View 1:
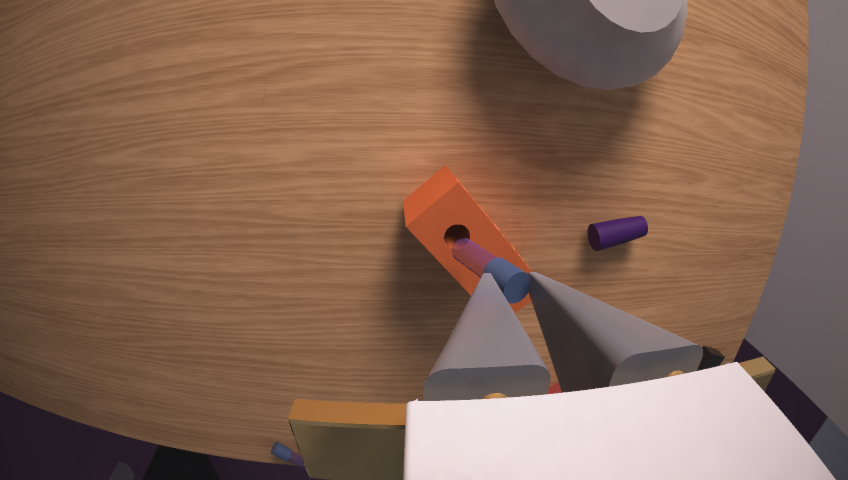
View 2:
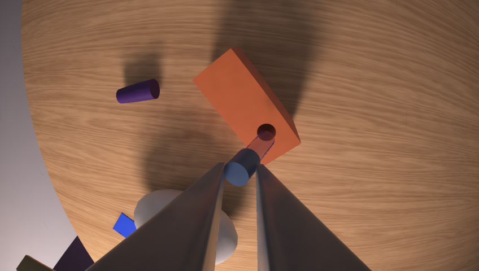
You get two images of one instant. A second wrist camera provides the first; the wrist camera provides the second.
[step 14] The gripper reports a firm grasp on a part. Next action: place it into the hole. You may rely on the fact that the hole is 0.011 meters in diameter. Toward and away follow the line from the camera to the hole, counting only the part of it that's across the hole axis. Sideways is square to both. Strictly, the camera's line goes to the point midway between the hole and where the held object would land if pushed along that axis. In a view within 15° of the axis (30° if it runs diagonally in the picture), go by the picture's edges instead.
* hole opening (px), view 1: (457, 236)
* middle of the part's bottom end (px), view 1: (461, 248)
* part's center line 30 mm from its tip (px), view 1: (505, 279)
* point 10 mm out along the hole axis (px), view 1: (461, 245)
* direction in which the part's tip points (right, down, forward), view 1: [-0.42, -0.32, 0.85]
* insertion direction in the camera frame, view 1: [-0.09, -0.36, 0.93]
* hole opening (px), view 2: (266, 132)
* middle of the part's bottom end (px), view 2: (266, 138)
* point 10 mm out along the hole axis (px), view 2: (266, 139)
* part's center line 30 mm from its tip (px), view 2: (243, 166)
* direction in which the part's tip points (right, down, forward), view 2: [0.42, -0.37, 0.83]
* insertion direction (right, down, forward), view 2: [0.10, -0.41, 0.91]
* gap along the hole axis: 10.5 mm
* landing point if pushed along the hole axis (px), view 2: (266, 130)
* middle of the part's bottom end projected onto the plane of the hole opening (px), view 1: (456, 239)

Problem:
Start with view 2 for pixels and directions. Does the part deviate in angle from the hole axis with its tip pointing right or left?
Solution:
right

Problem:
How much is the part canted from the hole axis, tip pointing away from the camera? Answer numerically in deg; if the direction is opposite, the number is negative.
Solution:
2
